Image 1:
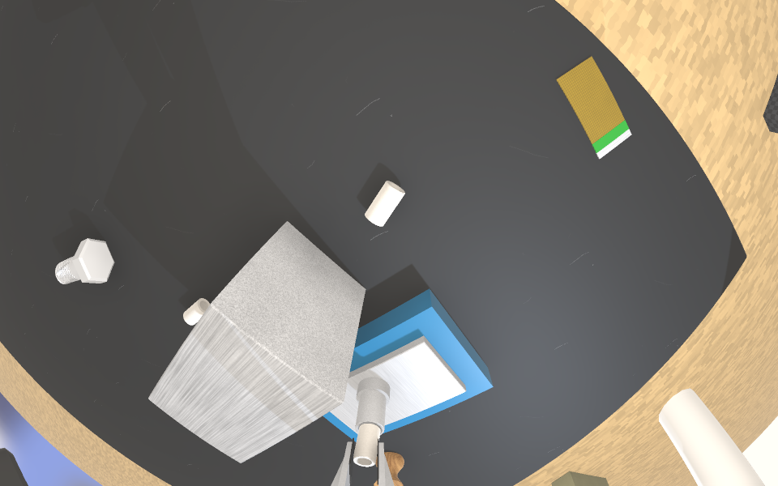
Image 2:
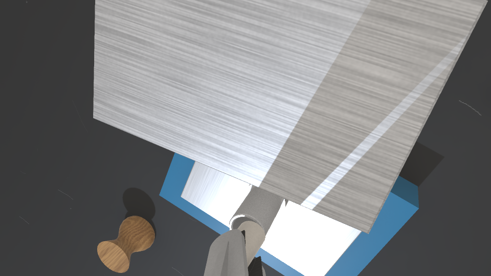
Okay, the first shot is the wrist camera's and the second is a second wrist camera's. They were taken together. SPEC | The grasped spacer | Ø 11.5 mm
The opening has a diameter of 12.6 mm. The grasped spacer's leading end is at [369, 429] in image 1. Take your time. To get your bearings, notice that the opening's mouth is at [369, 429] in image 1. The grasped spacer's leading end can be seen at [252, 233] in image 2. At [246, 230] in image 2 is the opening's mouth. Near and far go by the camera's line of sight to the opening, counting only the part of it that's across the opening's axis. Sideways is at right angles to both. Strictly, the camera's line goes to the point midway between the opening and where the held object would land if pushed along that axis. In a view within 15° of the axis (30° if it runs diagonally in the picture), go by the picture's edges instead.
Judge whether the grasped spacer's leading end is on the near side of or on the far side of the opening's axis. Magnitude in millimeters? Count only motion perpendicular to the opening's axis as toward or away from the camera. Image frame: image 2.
Near side, 2.8 mm

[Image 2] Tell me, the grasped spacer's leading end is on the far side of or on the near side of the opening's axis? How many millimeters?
Near side, 2.8 mm

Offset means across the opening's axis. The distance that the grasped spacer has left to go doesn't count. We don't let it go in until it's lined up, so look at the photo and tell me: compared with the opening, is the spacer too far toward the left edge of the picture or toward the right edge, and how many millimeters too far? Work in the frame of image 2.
Toward the right edge, 2.6 mm

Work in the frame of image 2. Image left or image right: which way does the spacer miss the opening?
Image right

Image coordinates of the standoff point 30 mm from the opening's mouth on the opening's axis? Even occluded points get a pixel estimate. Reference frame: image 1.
[364, 475]

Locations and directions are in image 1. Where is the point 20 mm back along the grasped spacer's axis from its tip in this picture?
[364, 460]

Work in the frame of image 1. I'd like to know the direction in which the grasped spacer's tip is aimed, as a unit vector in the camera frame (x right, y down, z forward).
[0.10, -0.39, 0.91]

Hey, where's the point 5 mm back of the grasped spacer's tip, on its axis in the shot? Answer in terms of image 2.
[247, 240]

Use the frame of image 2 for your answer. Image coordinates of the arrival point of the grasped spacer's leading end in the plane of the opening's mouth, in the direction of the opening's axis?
[254, 229]

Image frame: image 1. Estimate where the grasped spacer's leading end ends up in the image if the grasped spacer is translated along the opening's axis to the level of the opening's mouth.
[370, 425]

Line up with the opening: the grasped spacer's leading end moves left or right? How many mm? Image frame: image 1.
Left, 0.1 mm
